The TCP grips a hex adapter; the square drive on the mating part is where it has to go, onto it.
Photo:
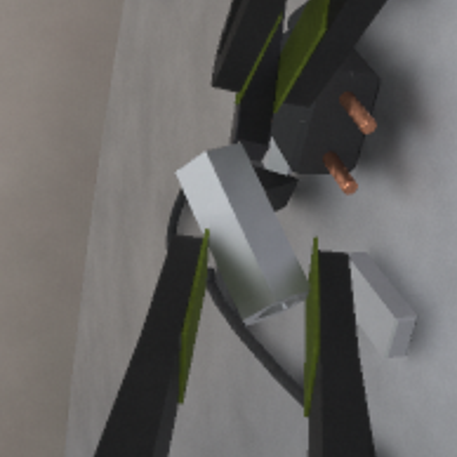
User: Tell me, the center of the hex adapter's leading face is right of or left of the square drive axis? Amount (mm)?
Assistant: 6 mm left

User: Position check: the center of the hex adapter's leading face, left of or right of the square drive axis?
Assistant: left

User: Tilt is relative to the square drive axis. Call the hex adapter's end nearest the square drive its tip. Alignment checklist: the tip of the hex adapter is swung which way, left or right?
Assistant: left

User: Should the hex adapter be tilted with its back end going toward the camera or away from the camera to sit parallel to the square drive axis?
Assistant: toward

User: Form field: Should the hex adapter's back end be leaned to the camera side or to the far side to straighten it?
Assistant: The back end should be leaned 6° to the camera side.

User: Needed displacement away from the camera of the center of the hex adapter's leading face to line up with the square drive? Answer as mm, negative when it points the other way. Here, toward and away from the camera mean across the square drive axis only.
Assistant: 3

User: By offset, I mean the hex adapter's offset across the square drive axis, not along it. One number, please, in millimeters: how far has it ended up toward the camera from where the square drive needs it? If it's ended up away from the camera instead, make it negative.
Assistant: +3 mm

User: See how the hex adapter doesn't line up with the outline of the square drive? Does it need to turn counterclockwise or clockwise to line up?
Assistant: counterclockwise

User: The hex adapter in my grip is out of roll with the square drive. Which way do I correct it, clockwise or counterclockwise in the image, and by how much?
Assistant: Counterclockwise, by 10°.
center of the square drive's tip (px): [248, 150]
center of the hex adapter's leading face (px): [210, 162]
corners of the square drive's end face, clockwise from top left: [235, 138], [270, 146], [261, 162], [227, 154]
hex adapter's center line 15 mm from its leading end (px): [246, 240]
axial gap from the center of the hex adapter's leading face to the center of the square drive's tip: 5 mm
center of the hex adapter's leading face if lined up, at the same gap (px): [245, 176]
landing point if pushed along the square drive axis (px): [214, 136]
